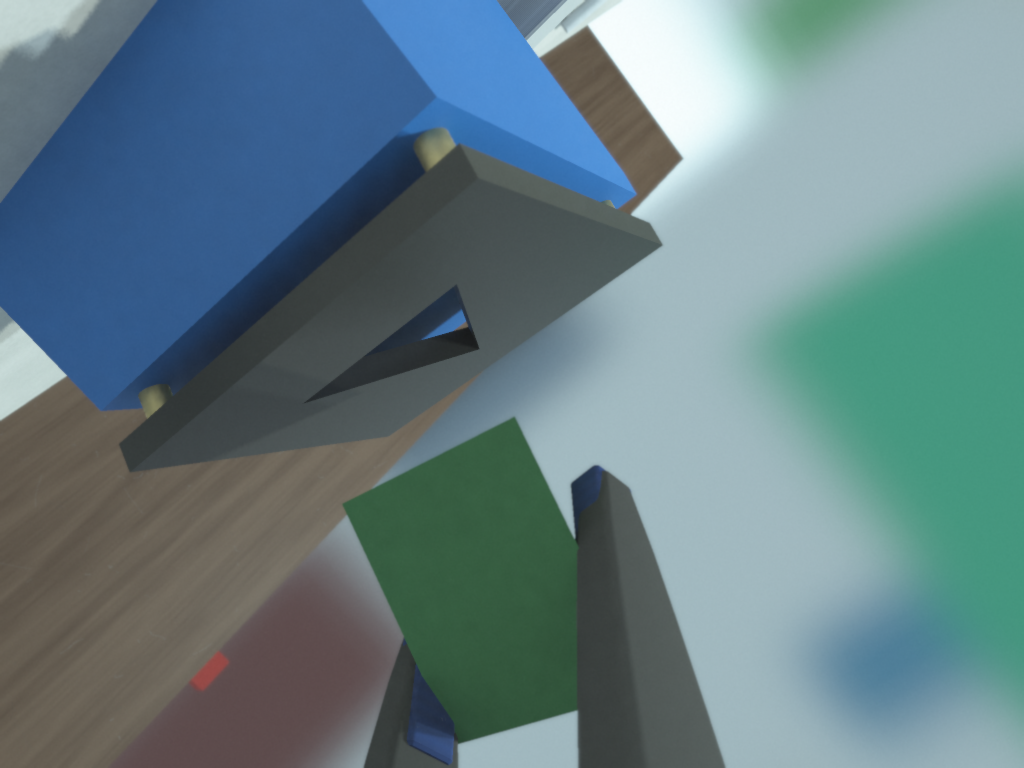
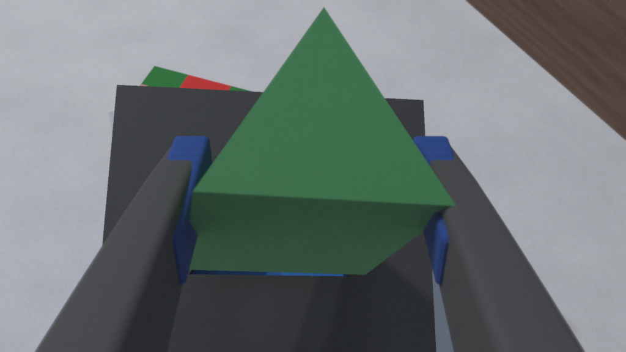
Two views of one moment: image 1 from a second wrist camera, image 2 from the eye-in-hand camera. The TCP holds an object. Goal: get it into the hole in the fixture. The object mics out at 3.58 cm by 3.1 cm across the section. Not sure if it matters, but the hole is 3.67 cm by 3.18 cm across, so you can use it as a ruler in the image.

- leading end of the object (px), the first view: [456, 448]
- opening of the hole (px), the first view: [414, 348]
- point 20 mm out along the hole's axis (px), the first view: [465, 451]
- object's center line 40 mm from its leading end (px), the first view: [563, 672]
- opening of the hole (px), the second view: [271, 229]
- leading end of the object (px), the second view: [277, 221]
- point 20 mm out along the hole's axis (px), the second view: [277, 212]
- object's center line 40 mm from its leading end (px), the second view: [324, 136]
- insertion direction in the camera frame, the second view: [-0.13, 0.25, 0.96]
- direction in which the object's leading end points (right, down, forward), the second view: [-0.22, 0.37, 0.90]
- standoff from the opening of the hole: 19.1 mm
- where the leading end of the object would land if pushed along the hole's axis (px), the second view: [272, 236]
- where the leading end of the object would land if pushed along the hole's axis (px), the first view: [407, 348]
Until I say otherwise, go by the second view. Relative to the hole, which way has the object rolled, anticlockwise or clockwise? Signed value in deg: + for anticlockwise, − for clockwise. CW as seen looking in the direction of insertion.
0
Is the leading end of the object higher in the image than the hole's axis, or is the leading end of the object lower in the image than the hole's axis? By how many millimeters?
lower, 1.7 mm
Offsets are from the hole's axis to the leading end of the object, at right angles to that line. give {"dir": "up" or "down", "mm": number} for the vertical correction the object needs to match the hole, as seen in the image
{"dir": "up", "mm": 1.7}
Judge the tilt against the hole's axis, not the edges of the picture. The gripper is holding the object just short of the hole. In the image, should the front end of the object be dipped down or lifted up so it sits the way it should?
up
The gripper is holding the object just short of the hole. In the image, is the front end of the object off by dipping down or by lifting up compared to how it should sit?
down
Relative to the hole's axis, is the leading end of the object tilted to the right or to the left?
left
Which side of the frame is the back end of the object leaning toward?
Right
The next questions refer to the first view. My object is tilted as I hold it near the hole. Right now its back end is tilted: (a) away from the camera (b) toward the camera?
a
